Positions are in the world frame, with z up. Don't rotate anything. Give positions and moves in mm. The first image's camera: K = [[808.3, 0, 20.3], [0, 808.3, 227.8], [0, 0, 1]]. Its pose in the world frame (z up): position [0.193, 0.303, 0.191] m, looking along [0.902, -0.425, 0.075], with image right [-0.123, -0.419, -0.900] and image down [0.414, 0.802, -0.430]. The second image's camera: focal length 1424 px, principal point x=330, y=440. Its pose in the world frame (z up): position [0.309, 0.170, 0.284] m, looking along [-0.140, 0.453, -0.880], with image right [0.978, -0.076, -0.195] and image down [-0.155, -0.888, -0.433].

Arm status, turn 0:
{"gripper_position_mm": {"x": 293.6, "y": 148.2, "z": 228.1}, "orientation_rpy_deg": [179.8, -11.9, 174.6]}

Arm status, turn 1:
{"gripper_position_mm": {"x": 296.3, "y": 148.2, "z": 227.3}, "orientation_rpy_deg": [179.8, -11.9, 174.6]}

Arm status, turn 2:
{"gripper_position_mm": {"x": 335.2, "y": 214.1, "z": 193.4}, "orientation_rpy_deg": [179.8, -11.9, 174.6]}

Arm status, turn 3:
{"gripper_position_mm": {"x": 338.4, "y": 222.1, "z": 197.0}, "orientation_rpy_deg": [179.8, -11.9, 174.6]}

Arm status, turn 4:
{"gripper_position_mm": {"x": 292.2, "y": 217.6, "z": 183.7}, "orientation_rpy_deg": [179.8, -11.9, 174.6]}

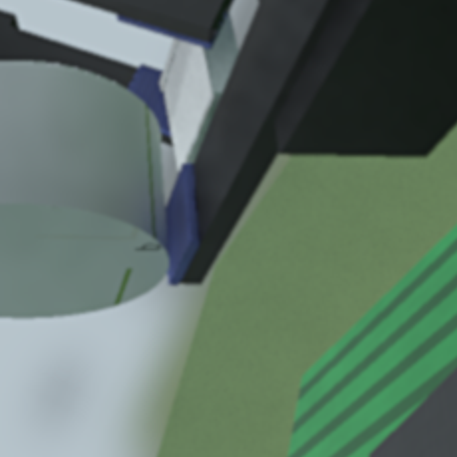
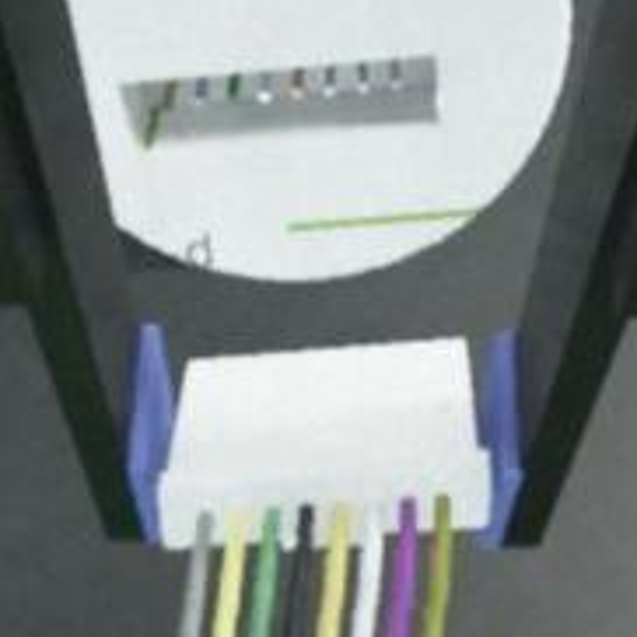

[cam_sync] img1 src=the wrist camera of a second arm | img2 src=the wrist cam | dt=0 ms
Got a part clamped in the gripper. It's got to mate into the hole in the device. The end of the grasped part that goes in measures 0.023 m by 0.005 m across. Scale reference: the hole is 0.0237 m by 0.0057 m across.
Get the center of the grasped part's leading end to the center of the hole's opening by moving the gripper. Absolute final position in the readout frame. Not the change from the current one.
{"x": 293.6, "y": 229.2, "z": 204.7}
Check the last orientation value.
[179.8, -11.9, 174.6]
